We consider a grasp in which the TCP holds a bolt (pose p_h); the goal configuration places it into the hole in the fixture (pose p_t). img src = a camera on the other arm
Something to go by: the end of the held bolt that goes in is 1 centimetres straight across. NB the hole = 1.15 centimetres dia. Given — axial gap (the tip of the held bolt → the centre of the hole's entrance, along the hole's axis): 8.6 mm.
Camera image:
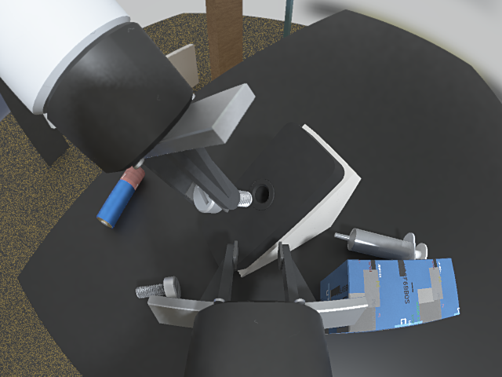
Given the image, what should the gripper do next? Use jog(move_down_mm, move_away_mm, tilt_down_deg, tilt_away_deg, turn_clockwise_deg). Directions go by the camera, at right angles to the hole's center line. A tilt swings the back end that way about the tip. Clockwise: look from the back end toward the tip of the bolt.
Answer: jog(-4.5, -4.0, -1, -1, 0)
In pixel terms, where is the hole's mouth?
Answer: (260, 194)
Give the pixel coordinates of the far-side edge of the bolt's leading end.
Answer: (240, 198)
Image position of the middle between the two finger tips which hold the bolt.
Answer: (218, 202)
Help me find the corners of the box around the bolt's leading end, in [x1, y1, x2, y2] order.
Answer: [240, 191, 252, 206]
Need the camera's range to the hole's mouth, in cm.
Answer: 15.0 cm
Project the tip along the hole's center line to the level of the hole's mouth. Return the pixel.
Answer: (254, 200)
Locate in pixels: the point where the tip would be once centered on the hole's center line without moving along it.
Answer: (252, 193)
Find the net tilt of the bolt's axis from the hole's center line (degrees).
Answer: 1°
